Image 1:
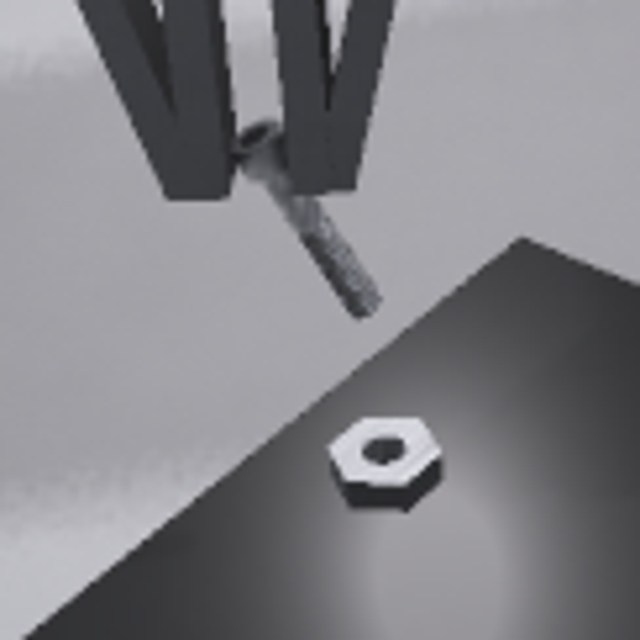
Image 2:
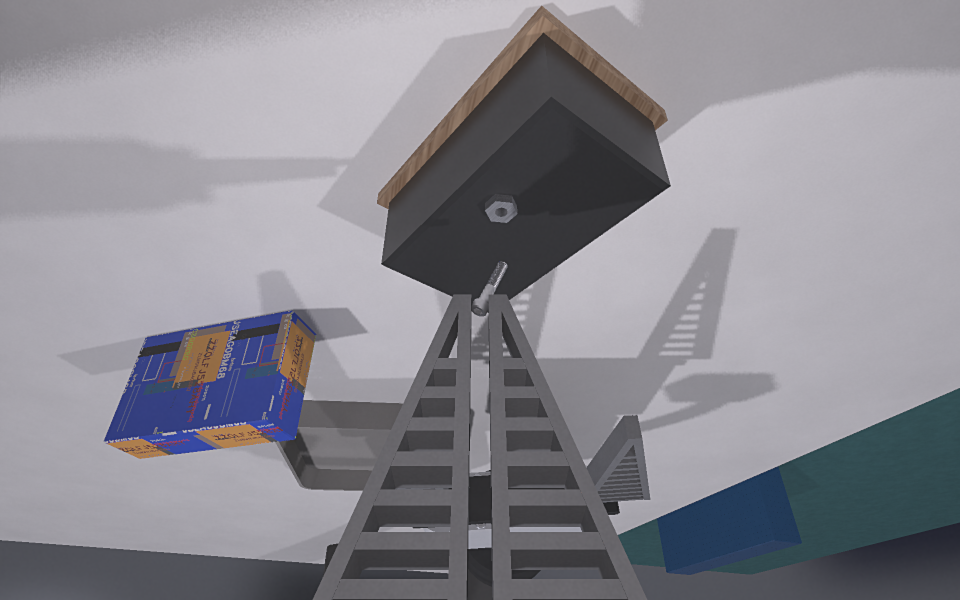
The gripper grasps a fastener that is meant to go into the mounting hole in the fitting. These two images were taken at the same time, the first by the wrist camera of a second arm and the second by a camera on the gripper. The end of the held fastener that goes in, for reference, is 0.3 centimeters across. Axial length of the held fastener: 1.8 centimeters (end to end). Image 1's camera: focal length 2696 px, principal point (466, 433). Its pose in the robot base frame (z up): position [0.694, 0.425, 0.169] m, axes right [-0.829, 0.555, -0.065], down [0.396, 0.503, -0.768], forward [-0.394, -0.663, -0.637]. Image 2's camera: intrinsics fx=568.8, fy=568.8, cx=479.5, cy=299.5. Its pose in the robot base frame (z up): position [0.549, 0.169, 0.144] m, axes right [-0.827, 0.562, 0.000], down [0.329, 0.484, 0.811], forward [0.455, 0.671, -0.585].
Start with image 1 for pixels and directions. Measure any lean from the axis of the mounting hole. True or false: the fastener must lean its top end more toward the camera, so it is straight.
True

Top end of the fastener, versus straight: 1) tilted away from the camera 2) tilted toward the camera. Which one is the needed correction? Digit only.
2

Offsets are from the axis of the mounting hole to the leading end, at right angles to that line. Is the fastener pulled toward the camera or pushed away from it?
pulled
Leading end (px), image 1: (366, 307)
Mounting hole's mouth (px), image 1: (384, 449)
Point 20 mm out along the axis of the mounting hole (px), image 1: (362, 254)
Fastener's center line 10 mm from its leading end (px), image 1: (304, 212)
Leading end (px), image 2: (503, 264)
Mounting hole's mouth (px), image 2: (501, 212)
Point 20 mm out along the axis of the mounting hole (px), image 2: (502, 264)
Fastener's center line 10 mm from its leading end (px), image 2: (489, 290)
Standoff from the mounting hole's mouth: 0.0173 m
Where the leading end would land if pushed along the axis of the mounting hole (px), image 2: (501, 220)
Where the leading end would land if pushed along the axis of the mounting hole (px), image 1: (385, 475)

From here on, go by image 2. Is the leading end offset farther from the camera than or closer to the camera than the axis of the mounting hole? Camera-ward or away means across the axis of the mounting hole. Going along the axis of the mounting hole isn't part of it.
Farther

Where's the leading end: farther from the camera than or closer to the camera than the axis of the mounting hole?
Farther

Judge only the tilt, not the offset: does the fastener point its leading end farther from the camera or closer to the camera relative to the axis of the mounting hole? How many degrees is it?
2° farther
